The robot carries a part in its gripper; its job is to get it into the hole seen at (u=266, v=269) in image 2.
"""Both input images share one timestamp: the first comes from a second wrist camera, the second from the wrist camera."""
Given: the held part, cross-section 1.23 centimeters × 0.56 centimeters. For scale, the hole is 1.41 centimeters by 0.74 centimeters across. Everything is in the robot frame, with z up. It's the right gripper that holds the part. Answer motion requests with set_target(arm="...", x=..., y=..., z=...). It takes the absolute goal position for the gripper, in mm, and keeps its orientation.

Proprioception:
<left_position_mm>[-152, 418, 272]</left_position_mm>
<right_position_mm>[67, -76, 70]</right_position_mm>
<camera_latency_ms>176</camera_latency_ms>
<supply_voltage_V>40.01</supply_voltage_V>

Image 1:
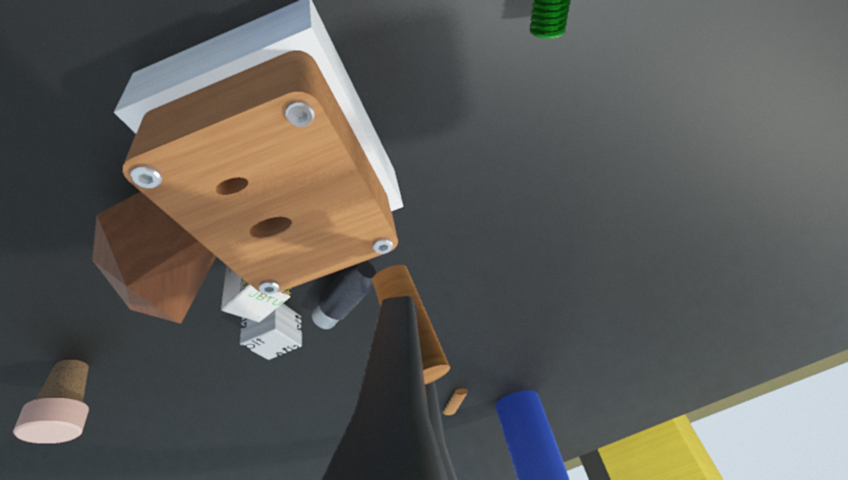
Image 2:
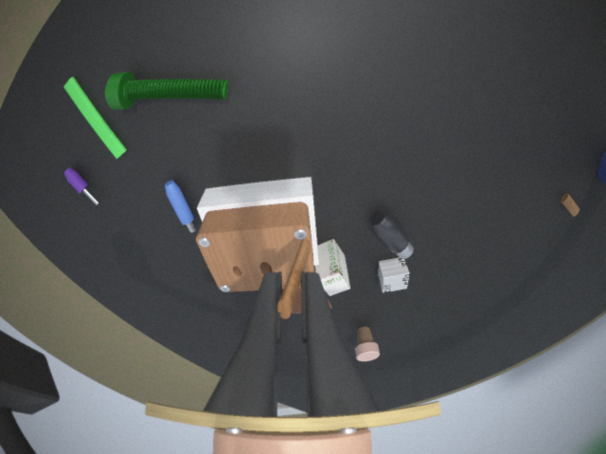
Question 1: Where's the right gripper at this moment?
[67, -76, 70]
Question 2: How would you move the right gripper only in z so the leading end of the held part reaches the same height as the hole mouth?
set_target(arm="right", x=67, y=-76, z=58)
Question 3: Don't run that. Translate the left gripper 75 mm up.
set_target(arm="left", x=-152, y=418, z=347)
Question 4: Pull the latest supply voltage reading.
40.01 V
